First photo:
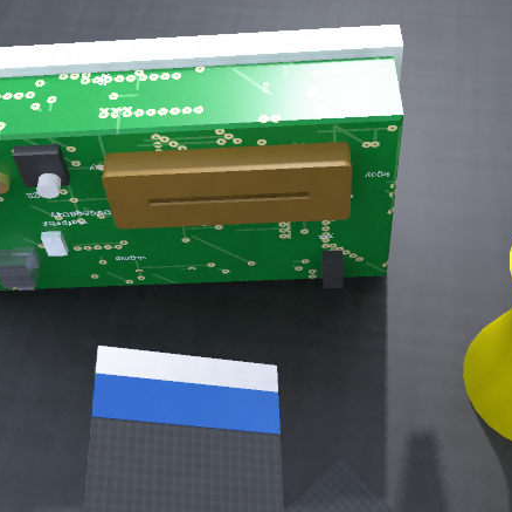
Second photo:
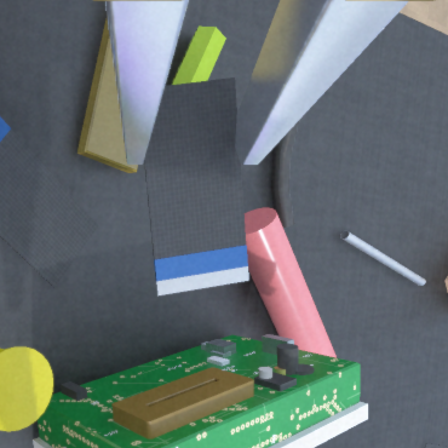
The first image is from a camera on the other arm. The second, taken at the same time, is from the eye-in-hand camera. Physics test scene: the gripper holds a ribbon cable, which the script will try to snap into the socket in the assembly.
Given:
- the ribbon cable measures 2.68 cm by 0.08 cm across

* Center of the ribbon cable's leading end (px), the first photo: [188, 356]
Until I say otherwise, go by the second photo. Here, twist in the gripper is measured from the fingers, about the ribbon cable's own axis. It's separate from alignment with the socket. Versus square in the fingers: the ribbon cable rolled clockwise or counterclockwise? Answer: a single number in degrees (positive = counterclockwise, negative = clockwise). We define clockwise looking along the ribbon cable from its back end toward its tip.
7.8
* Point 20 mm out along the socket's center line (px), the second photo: [180, 325]
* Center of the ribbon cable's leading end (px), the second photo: [203, 287]
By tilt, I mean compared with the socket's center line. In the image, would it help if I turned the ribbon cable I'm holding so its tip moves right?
No
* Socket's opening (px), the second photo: [184, 391]
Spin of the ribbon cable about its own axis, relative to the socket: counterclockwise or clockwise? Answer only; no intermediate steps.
Clockwise
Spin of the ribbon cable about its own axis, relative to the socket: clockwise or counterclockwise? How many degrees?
Clockwise, 20.8°
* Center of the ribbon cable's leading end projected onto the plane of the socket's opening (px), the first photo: [194, 186]
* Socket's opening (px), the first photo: [228, 198]
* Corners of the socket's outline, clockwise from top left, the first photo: [149, 200], [308, 193], [308, 197], [150, 204]
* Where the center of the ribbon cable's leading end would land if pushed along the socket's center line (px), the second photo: [208, 390]
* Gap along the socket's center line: 0.030 m
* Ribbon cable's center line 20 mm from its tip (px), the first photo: [186, 504]
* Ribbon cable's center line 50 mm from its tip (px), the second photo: [187, 101]
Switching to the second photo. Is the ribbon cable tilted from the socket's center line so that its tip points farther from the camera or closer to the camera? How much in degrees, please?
Closer, 0.8°
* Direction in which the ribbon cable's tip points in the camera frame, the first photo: [-0.01, -0.76, 0.65]
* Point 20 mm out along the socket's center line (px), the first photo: [228, 304]
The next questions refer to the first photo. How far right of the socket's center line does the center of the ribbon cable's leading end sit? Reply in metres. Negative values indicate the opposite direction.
-0.006
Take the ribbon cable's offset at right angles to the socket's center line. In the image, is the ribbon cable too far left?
Yes
